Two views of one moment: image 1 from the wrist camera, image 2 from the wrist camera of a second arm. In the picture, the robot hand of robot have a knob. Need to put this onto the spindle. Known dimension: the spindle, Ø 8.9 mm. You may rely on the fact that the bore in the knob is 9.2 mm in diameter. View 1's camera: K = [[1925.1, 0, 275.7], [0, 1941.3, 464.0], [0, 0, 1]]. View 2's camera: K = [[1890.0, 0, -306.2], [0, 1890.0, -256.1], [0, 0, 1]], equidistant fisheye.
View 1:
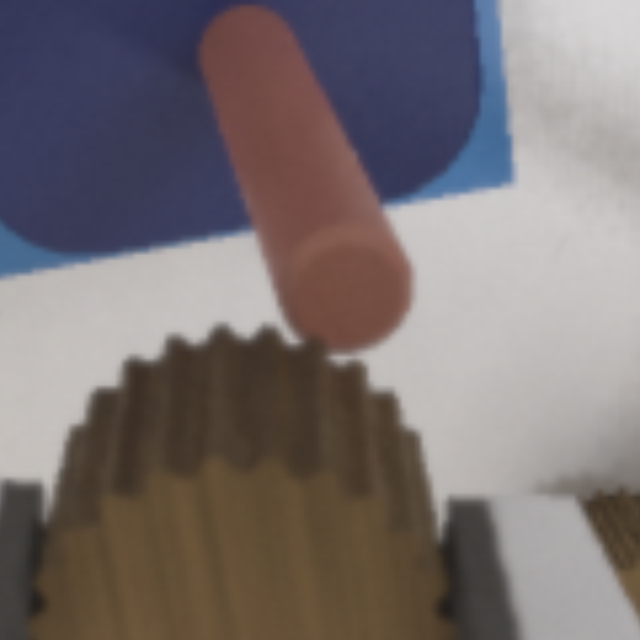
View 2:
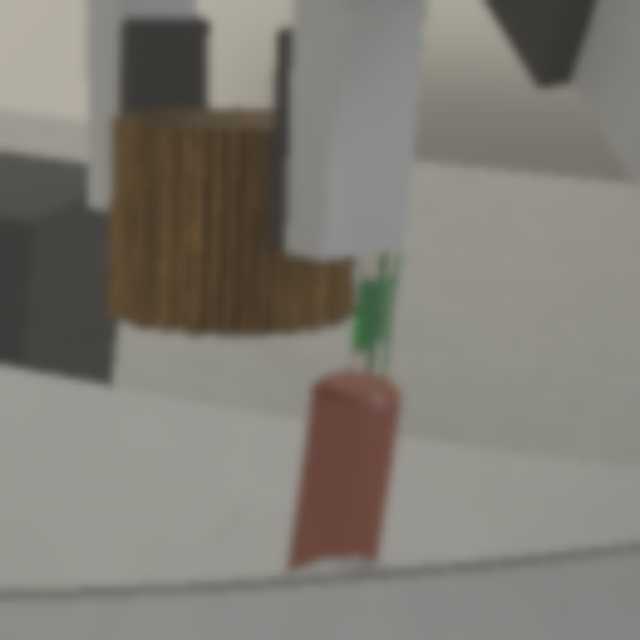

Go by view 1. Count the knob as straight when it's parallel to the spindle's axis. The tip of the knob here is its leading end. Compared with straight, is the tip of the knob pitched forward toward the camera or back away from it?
The tip is pitched back away from the camera.
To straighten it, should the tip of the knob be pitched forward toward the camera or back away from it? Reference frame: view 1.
The tip should be pitched forward toward the camera.
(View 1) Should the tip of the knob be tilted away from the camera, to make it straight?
No
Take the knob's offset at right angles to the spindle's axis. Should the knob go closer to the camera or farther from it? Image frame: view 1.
Closer
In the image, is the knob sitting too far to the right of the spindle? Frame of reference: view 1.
No
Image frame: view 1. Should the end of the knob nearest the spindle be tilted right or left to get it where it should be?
left
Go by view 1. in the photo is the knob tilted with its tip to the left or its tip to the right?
right
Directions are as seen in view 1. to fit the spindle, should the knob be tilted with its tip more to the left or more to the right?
left
